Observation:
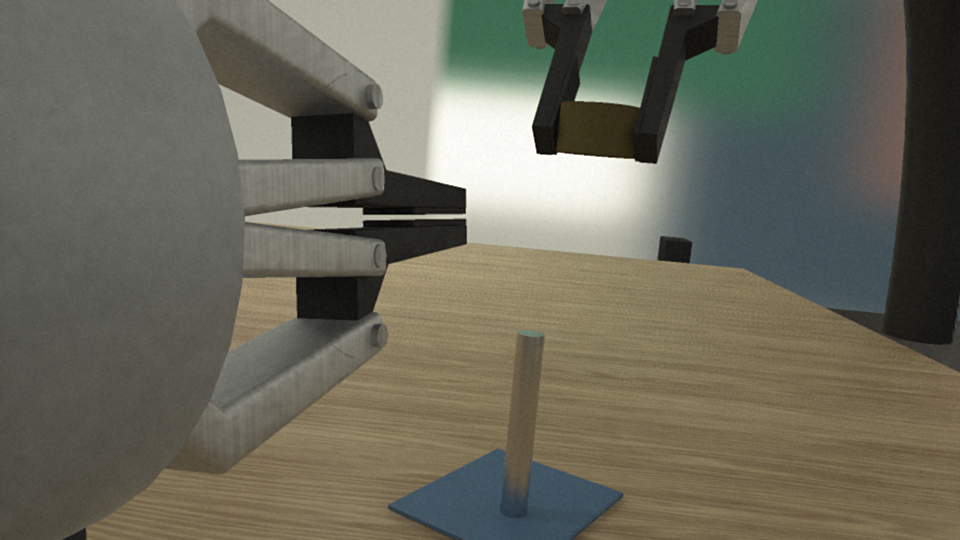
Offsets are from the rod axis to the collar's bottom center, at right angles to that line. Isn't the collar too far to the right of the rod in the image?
Yes

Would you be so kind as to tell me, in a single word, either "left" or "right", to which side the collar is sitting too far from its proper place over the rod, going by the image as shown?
right

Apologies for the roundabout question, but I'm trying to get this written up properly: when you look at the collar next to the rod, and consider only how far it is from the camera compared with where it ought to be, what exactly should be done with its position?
Move it farther from the camera

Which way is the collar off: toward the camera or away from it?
Toward the camera, 13.3 mm.

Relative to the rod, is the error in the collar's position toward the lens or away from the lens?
Toward the lens
